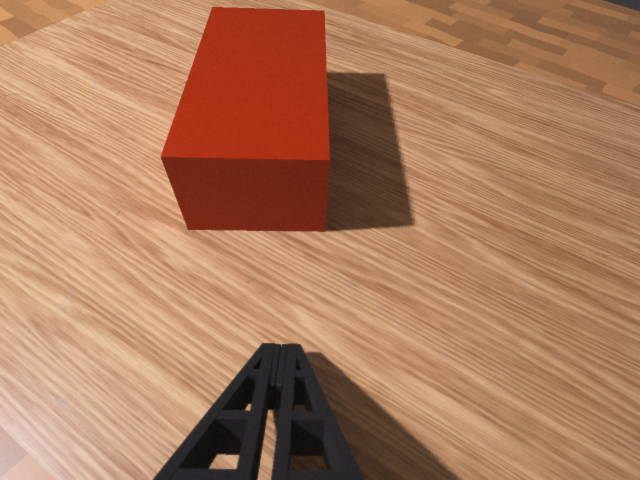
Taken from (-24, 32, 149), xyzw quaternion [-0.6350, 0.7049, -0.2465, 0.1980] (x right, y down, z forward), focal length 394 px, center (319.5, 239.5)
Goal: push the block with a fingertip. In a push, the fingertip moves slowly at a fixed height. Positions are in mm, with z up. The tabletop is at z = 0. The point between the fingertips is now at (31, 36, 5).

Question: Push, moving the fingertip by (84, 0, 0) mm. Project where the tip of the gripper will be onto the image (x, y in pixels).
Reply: (271, 192)

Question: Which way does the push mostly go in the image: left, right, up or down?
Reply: up

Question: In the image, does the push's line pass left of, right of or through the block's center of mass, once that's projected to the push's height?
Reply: Through it

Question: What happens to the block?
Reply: It slides along with almost no turn.
